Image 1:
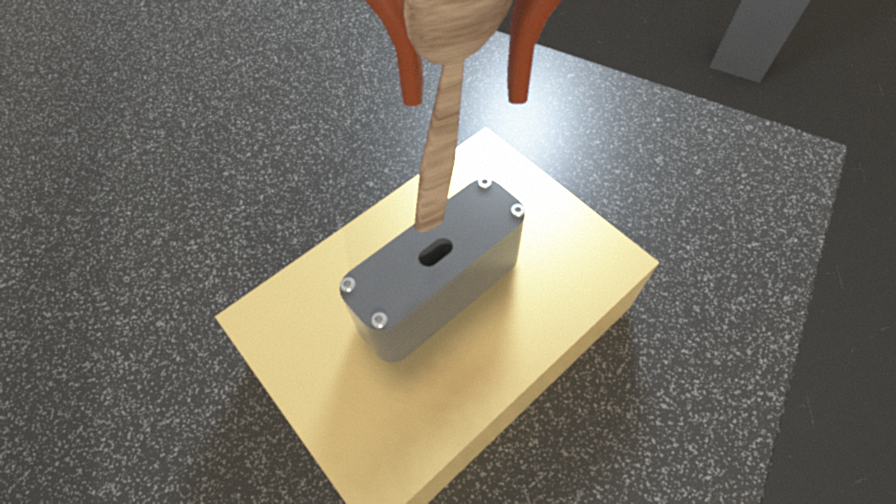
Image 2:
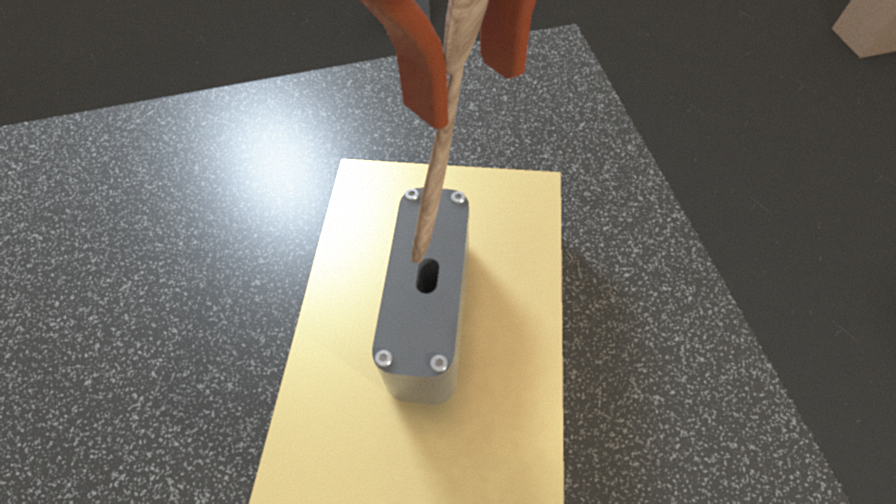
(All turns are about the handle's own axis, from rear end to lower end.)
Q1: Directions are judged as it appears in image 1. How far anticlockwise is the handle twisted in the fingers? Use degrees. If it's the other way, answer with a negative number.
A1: 27
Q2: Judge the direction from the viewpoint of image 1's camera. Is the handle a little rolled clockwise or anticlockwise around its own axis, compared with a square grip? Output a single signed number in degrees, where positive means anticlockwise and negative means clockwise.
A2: 27
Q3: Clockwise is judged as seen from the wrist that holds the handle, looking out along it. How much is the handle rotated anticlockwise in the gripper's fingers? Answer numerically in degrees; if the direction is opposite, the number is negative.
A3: 27
